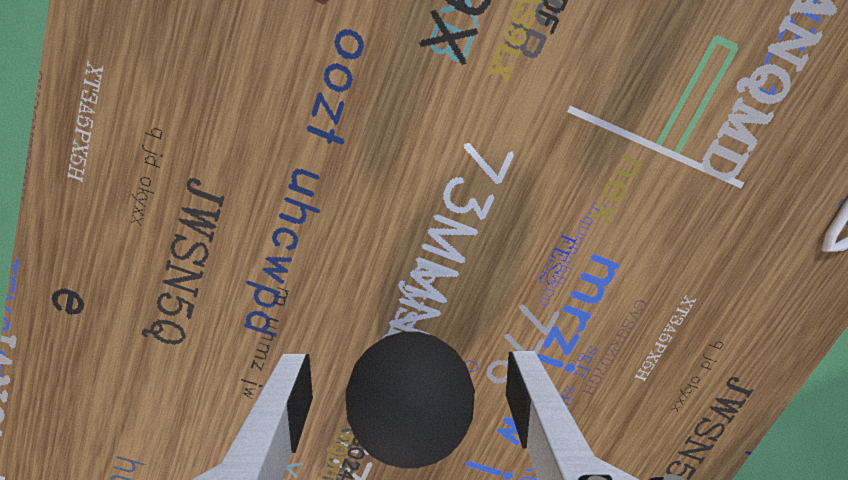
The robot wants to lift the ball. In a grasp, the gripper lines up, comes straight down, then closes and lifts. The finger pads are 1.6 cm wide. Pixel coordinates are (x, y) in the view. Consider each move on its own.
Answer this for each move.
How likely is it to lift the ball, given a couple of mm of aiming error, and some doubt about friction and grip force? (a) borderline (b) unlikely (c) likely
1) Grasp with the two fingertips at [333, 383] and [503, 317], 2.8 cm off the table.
b
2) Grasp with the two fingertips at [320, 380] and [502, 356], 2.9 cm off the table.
a
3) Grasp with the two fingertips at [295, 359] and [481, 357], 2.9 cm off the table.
b
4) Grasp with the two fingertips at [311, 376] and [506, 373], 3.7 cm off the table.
b
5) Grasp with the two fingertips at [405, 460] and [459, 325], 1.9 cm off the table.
c
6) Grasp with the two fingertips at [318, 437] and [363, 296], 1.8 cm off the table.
b
